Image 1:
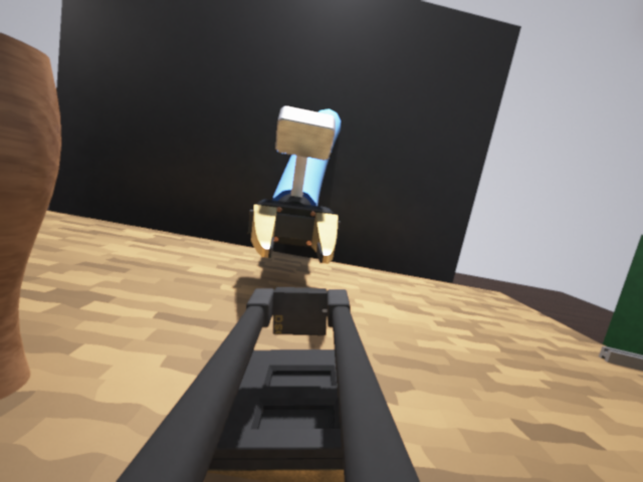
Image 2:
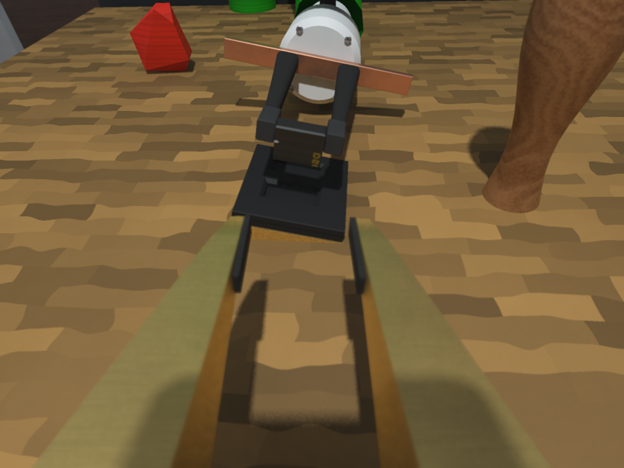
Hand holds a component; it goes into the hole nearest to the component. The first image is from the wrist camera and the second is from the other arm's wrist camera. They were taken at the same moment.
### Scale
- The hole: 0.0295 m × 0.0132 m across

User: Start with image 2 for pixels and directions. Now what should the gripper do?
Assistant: Swing the component's back end 5.3° away from the viewer, pivoting on its leading end. Then guide it straight in.

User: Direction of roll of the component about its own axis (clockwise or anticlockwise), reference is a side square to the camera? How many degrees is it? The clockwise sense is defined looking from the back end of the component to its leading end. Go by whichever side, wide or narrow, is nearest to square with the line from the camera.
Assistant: clockwise, 3.2°
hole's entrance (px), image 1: (301, 374)
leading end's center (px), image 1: (300, 332)
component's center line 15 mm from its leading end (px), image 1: (300, 301)
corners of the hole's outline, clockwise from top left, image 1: (272, 367), (330, 367), (332, 383), (268, 383)
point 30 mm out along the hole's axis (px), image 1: (300, 315)
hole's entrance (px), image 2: (291, 191)
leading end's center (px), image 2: (297, 159)
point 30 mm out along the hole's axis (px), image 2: (298, 146)
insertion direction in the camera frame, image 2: [-0.16, 0.71, 0.69]
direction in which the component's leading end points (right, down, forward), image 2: [-0.13, 0.64, 0.75]
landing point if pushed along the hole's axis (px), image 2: (292, 191)
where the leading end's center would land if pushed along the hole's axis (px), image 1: (300, 375)
